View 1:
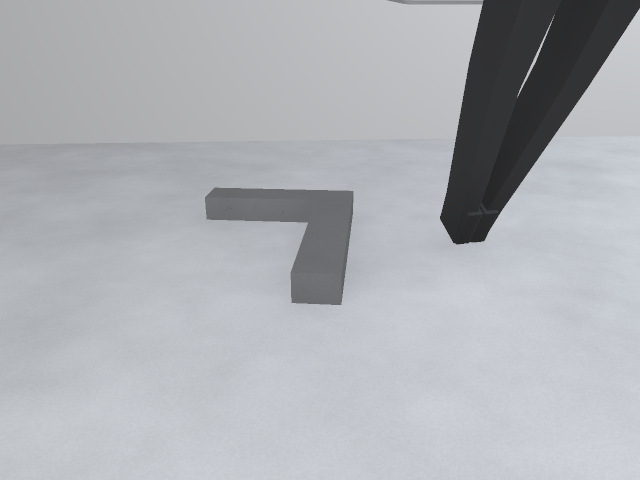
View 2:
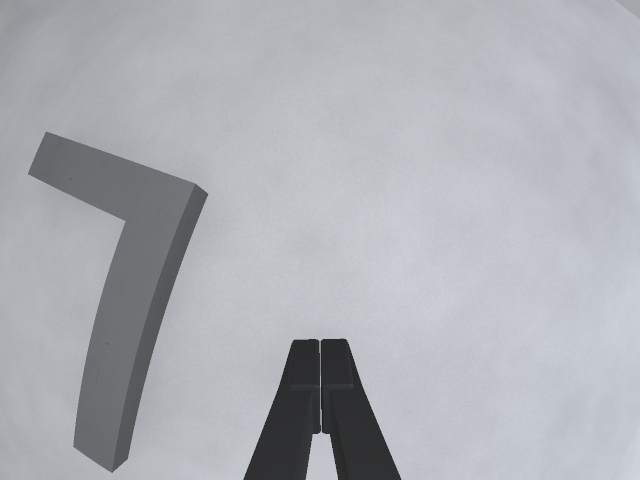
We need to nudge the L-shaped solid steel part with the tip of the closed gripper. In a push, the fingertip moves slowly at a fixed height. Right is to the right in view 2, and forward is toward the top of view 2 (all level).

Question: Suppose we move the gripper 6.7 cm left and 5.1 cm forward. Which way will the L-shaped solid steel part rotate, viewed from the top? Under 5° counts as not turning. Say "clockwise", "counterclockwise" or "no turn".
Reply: counterclockwise

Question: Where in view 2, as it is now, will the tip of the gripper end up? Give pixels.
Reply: (123, 198)

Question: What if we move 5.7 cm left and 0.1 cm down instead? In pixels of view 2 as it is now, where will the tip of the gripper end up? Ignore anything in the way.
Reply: (147, 352)
